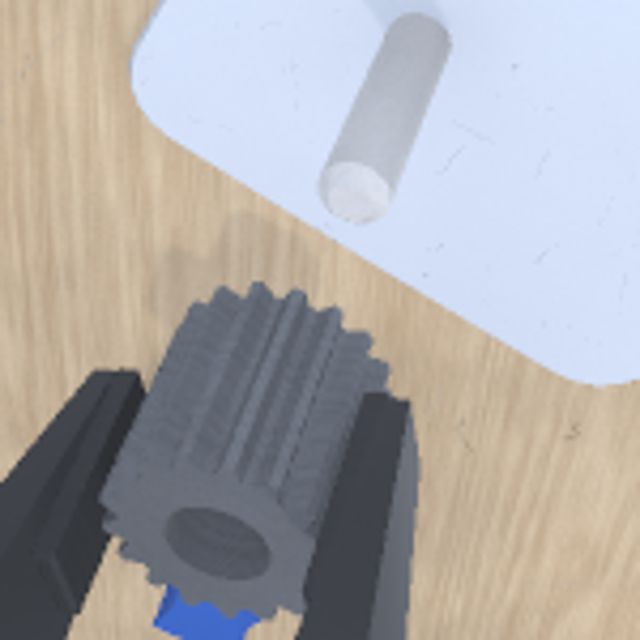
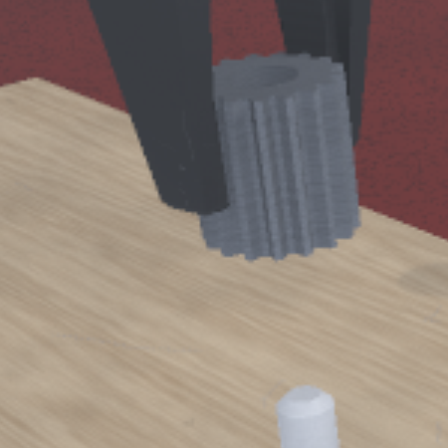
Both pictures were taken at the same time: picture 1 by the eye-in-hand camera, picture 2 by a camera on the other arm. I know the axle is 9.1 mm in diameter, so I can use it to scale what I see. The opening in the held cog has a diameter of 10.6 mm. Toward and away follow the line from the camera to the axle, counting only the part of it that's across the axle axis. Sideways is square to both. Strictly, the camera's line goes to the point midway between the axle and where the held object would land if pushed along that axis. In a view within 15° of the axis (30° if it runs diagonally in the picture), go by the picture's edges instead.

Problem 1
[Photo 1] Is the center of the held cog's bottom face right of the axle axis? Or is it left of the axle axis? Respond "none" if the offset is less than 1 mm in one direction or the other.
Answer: none
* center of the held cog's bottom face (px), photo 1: (283, 368)
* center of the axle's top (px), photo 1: (350, 202)
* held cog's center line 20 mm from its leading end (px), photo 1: (227, 516)
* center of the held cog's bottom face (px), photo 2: (282, 229)
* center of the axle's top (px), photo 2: (303, 394)
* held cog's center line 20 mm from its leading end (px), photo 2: (265, 100)
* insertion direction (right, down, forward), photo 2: [0.05, 0.88, 0.48]
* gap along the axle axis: 2.8 cm
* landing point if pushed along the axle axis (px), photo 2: (303, 394)
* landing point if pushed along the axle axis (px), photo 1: (350, 202)
